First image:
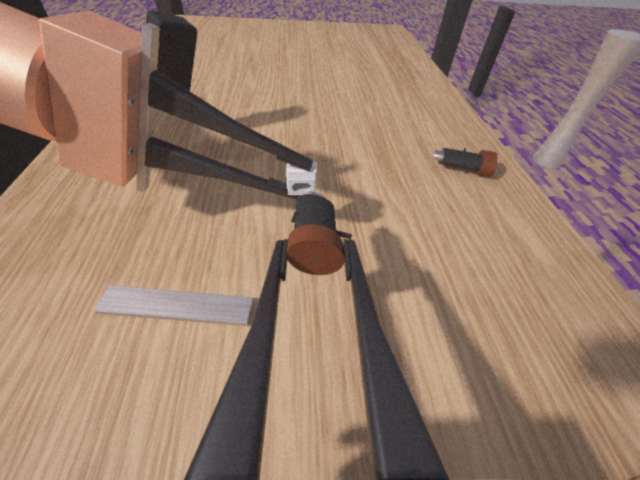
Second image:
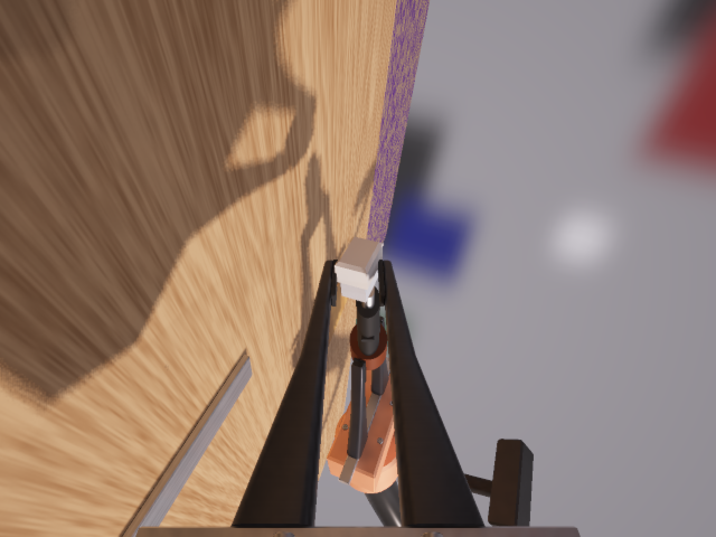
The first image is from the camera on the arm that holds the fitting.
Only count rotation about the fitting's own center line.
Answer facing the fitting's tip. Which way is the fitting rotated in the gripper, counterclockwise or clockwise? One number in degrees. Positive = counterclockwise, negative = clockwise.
19

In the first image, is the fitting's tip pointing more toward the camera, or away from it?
away
